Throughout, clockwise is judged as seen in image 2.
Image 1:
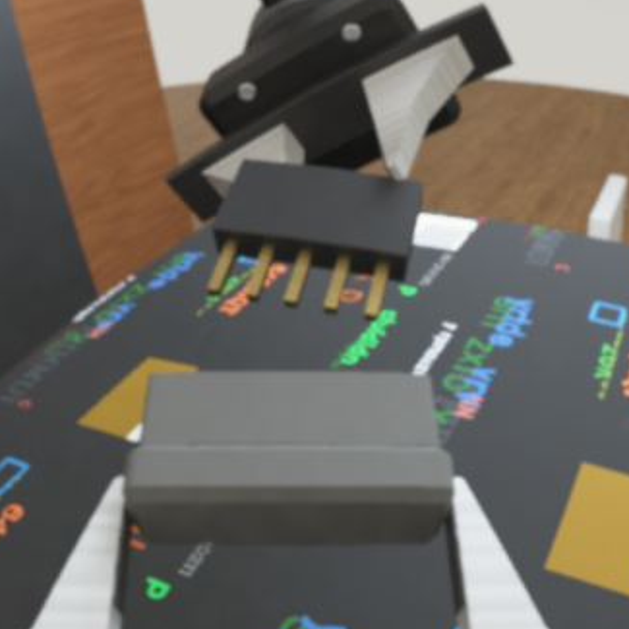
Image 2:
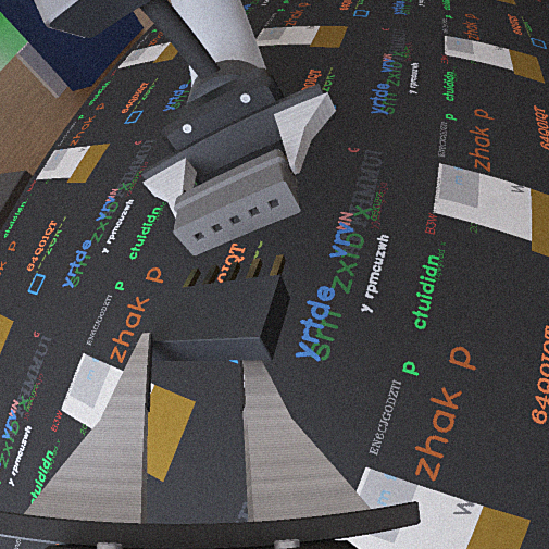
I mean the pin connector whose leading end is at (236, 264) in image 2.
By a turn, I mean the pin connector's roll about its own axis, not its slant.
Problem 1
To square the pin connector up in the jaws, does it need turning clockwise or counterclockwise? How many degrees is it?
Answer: Clockwise, 29.8 deg

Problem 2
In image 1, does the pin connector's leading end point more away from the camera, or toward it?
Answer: Toward
